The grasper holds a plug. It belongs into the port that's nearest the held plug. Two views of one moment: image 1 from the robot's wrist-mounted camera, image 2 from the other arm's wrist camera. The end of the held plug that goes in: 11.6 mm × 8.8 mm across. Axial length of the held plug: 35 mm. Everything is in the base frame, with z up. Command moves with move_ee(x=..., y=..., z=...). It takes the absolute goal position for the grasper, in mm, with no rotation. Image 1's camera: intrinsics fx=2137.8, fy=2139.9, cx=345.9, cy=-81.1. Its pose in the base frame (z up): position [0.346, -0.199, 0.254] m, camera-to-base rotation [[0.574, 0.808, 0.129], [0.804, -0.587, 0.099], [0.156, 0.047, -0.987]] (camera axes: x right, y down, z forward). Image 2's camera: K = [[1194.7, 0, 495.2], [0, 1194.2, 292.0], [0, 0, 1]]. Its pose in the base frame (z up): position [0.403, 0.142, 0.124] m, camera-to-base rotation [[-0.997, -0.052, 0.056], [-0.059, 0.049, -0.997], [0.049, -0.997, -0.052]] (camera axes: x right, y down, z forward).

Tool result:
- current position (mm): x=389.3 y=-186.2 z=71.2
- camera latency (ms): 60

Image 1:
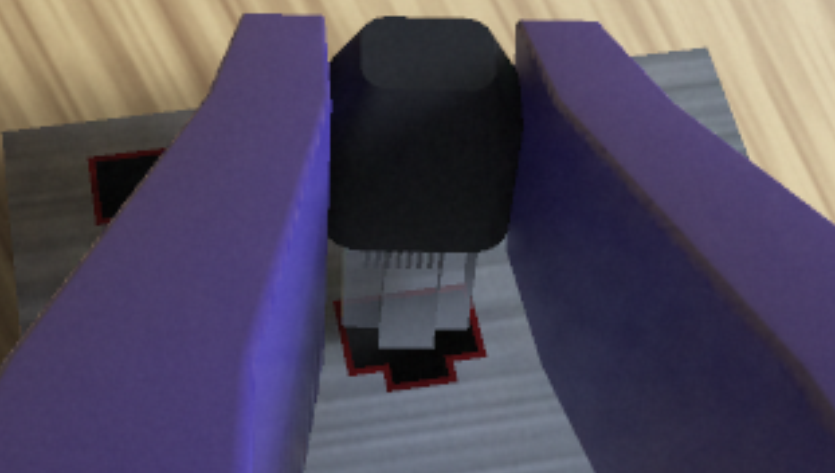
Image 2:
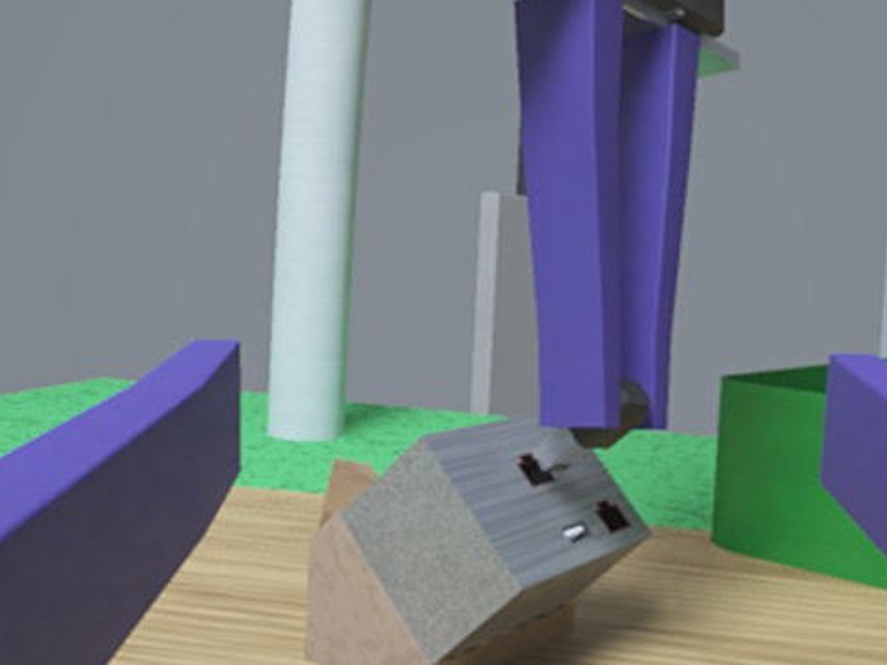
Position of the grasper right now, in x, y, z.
x=389.3 y=-186.2 z=71.2

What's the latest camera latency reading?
60 ms
